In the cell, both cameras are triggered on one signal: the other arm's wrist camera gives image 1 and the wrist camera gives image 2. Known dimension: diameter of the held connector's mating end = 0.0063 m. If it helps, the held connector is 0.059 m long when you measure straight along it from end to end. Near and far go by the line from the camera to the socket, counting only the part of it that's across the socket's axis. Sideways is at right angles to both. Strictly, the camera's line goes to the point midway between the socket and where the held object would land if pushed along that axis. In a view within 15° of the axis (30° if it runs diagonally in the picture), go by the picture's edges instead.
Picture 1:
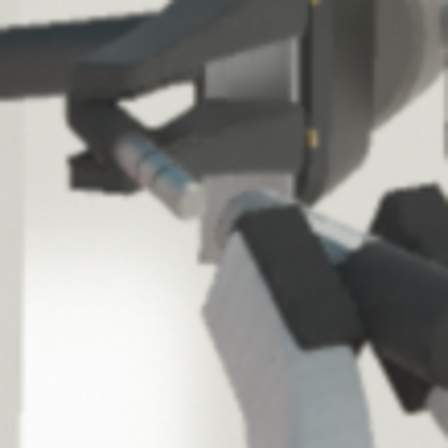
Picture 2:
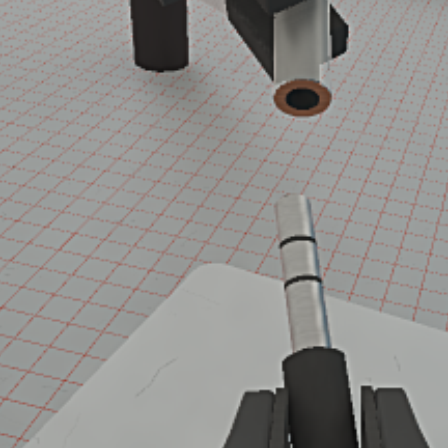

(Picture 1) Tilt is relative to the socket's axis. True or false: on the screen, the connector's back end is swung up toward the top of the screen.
True
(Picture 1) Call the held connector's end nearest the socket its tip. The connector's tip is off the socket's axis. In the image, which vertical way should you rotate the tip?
Up
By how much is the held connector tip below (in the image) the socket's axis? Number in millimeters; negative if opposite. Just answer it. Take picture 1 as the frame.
1
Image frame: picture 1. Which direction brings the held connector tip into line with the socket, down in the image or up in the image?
up
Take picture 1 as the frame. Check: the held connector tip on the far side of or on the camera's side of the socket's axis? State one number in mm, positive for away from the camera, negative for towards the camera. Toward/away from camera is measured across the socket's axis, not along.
2
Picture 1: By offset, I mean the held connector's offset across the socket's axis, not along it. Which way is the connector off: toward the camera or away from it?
Away from the camera, 2 mm.
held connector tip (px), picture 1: (192, 204)
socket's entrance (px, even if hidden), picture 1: (252, 227)
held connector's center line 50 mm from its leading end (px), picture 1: (93, 116)
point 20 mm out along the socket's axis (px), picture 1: (194, 196)
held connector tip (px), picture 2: (291, 200)
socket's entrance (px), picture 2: (302, 99)
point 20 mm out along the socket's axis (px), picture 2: (302, 189)
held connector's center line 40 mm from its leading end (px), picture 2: (321, 421)
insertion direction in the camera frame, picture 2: [-0.03, -0.90, 0.44]
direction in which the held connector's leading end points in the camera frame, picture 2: [-0.14, -0.88, 0.45]
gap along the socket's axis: 23 mm
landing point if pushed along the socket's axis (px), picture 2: (292, 96)
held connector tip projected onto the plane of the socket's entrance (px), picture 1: (257, 240)
